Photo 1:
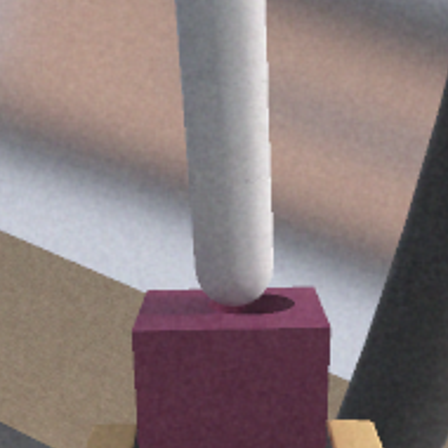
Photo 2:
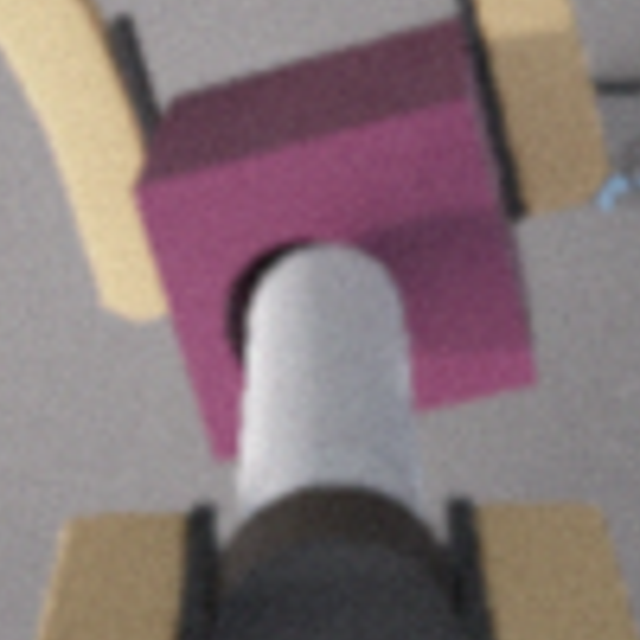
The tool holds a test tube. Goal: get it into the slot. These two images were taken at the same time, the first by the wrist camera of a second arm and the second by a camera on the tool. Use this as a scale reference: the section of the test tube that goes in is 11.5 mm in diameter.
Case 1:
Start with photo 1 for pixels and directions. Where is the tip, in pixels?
[236, 304]

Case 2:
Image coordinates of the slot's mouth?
[251, 303]

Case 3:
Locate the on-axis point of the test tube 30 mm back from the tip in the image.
[224, 82]

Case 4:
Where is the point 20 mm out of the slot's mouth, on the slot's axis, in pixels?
[251, 162]

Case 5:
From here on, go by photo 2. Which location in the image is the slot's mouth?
[304, 319]

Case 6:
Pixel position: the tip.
[327, 298]

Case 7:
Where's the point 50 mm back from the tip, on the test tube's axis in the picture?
[332, 569]

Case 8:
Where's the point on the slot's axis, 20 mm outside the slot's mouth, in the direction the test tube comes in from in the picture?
[289, 410]

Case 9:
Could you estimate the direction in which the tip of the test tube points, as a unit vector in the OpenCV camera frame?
[0.05, -0.46, 0.89]

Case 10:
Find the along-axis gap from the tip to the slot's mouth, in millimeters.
0.2 mm

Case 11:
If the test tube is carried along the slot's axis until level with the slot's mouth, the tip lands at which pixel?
[327, 297]

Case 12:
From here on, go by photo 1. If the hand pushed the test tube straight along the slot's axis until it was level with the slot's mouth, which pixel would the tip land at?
[236, 305]

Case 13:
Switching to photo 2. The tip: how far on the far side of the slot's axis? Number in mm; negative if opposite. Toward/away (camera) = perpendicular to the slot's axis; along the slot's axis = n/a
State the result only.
-2.1

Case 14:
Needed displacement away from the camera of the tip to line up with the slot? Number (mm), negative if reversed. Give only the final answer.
2.1

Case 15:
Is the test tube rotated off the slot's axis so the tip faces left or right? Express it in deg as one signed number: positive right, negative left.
-2.8

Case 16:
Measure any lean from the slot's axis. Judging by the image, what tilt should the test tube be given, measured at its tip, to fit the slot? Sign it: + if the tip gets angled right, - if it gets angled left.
2.8°
